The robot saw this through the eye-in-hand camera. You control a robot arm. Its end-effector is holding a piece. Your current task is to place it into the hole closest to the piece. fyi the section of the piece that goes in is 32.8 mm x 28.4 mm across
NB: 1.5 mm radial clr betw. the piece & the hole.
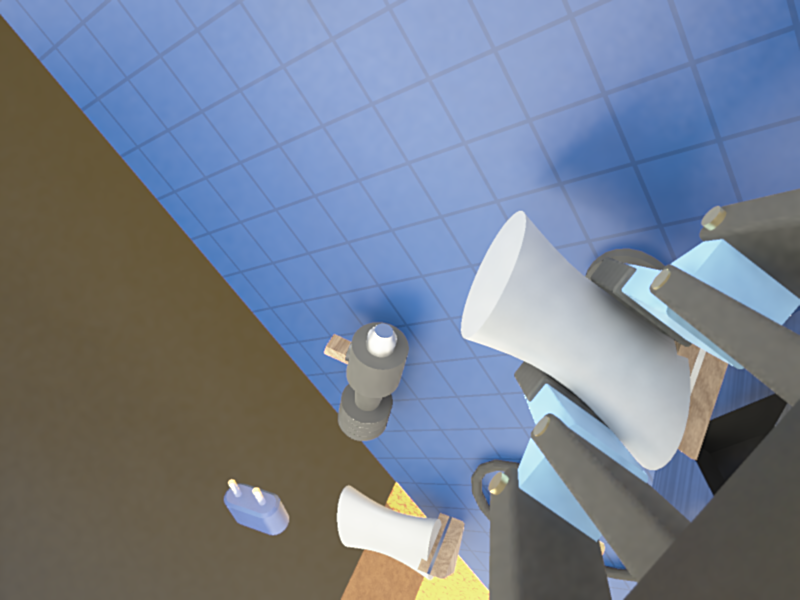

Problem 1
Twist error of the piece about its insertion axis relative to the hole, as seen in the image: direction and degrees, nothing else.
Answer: counterclockwise 17°

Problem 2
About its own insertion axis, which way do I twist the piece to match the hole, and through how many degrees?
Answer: Clockwise, through 17 degrees.

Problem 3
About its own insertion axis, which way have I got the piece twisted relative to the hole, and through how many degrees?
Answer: Counterclockwise, through 17 degrees.
